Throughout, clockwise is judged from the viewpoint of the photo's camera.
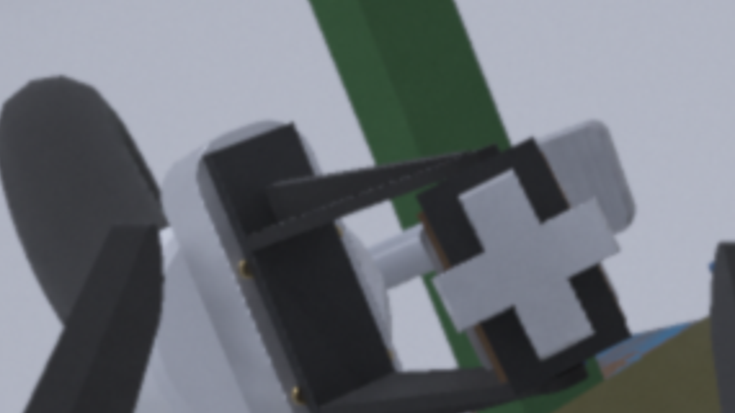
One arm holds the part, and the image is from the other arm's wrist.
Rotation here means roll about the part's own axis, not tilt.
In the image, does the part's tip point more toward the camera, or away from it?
Toward
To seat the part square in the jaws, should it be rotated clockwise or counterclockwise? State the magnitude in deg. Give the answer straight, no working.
Clockwise, 5°
